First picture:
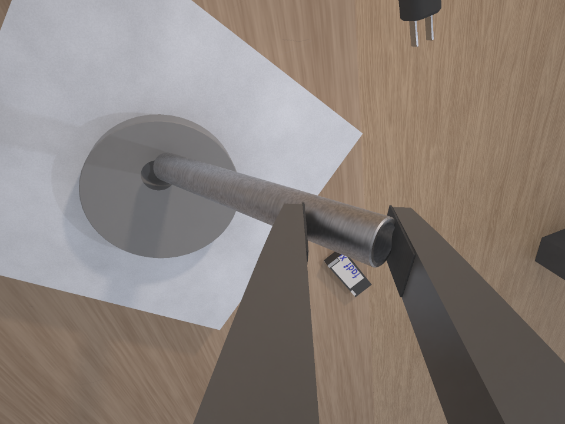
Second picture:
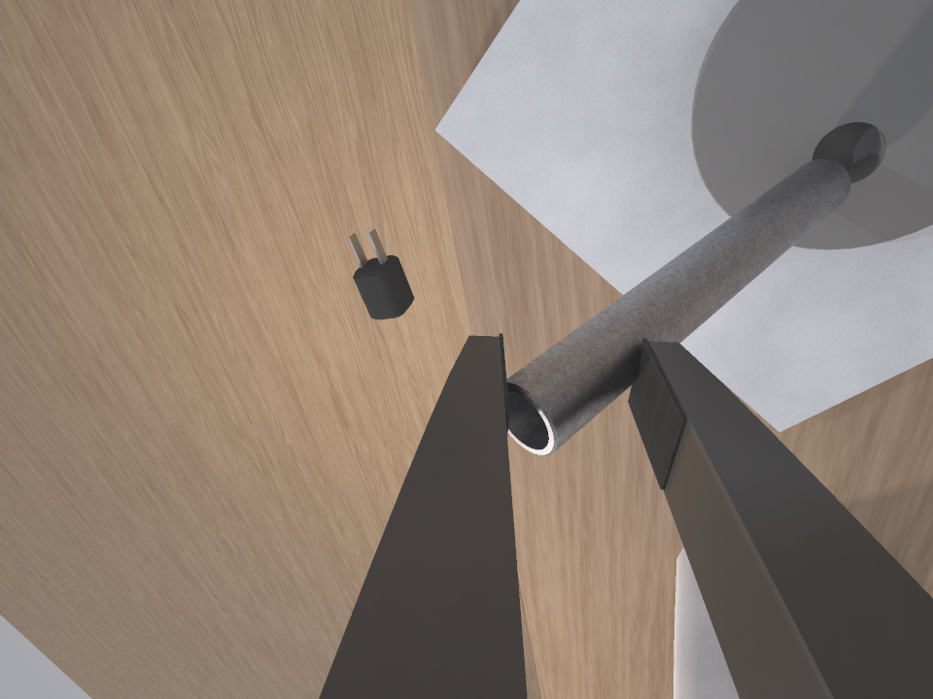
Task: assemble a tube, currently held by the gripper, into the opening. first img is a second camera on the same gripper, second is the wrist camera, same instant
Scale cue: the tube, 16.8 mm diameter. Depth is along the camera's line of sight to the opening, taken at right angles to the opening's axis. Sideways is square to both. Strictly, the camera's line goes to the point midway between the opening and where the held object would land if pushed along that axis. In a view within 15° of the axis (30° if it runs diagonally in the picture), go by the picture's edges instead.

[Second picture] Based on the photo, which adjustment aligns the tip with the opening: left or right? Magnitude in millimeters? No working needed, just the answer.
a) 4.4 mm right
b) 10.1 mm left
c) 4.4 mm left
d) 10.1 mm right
d
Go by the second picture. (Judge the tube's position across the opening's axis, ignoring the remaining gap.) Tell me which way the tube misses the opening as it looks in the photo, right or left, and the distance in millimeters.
Left, 10.1 millimeters
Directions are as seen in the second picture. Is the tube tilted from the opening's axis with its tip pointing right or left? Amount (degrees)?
right, 24°
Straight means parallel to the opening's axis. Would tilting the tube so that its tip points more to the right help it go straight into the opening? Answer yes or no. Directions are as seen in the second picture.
no
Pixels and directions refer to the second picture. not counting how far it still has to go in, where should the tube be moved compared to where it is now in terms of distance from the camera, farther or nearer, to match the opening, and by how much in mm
nearer, 1.6 mm
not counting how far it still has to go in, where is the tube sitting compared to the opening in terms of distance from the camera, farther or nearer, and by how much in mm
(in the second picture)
farther, 1.6 mm
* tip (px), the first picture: x=167, y=166
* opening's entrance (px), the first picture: x=158, y=175
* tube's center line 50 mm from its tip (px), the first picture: x=218, y=184
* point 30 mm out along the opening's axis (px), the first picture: x=157, y=197
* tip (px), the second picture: x=820, y=185
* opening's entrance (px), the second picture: x=848, y=154
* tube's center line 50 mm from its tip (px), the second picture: x=743, y=246
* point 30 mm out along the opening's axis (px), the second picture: x=870, y=186
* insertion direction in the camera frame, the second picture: [0.32, -0.56, 0.76]
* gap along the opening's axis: 8.0 mm
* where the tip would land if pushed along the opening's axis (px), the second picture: x=816, y=177
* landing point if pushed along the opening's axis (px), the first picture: x=166, y=162
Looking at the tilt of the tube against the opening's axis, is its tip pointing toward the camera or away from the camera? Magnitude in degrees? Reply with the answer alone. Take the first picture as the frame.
away, 11°
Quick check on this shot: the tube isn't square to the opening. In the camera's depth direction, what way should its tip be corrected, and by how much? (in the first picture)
Toward the camera, 11°
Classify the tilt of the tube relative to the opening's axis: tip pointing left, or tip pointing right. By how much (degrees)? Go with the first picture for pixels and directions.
left, 27°
